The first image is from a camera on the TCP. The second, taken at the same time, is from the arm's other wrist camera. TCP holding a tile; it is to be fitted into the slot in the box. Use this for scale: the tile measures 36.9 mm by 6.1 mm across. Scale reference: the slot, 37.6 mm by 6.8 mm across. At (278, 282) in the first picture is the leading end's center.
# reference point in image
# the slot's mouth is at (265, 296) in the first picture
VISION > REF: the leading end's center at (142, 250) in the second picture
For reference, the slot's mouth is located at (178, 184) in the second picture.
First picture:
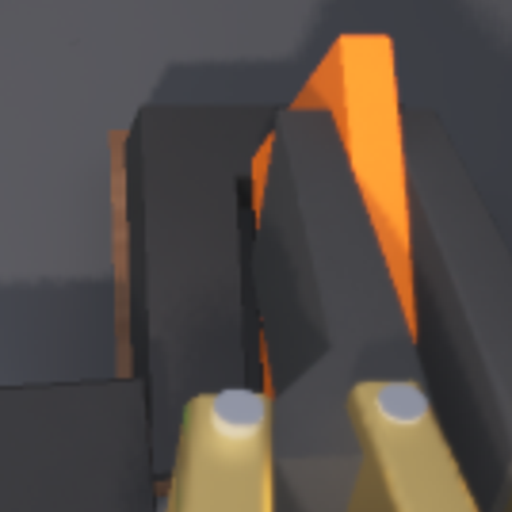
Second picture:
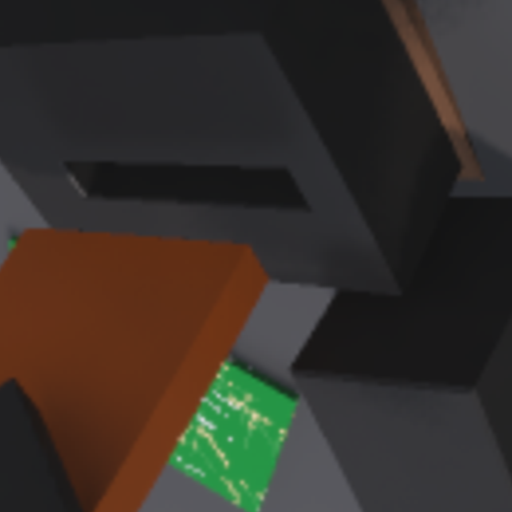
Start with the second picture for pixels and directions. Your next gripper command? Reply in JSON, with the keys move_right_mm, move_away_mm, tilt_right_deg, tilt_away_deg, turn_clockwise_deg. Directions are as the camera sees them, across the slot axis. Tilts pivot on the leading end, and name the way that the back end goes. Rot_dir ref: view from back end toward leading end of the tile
{"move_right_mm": -0.2, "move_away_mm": -0.2, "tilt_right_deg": 0, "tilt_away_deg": 0, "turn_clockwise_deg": 0}
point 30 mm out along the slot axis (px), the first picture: (312, 254)
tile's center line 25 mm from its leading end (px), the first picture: (320, 245)
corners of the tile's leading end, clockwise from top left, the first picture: (251, 160), (291, 160), (305, 408), (264, 409)
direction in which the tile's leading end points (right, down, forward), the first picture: [0.01, 0.29, 0.96]
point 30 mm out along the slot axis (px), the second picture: (67, 369)
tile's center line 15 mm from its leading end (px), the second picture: (85, 344)
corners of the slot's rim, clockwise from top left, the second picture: (60, 162), (286, 170), (309, 209), (85, 197)
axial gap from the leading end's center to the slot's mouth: 10.9 mm
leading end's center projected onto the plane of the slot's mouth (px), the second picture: (179, 186)
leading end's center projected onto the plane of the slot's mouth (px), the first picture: (263, 296)
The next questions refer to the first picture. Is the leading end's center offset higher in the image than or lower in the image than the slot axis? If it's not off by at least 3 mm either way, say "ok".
ok
